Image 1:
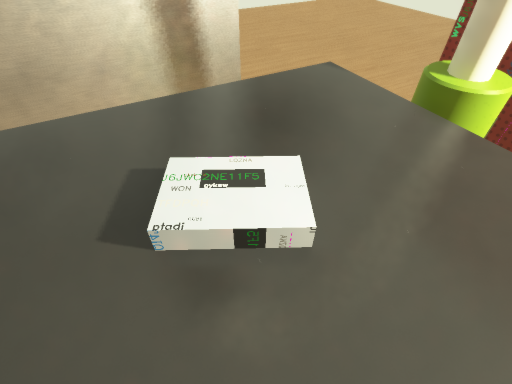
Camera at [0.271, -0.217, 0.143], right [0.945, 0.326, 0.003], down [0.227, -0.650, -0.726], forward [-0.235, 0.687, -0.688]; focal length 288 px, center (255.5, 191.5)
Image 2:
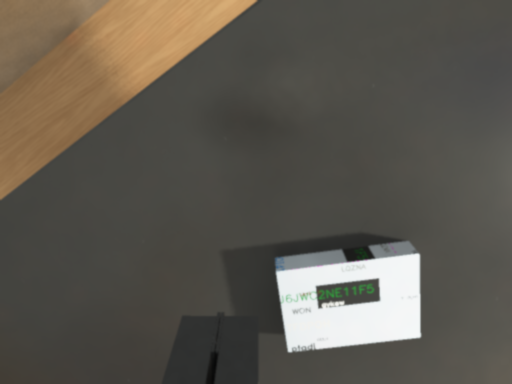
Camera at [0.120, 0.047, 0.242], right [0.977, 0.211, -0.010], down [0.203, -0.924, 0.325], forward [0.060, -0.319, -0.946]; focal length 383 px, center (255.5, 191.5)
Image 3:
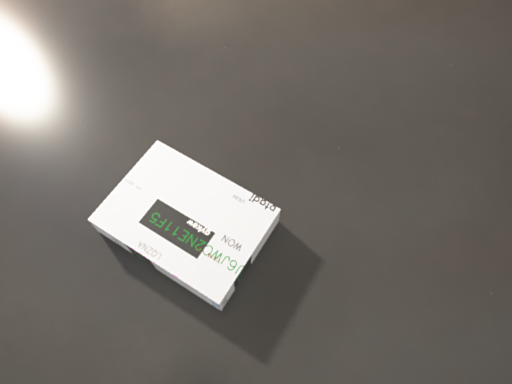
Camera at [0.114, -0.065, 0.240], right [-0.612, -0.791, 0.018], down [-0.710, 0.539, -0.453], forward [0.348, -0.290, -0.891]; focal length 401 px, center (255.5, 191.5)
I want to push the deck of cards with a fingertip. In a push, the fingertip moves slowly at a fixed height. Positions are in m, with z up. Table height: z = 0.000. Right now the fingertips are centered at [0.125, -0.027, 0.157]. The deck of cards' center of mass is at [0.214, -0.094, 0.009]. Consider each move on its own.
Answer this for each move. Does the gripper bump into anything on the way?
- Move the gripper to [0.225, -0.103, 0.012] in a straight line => Yes
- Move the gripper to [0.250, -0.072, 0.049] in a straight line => No
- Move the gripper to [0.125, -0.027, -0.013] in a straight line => Yes
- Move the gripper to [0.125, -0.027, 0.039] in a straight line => No
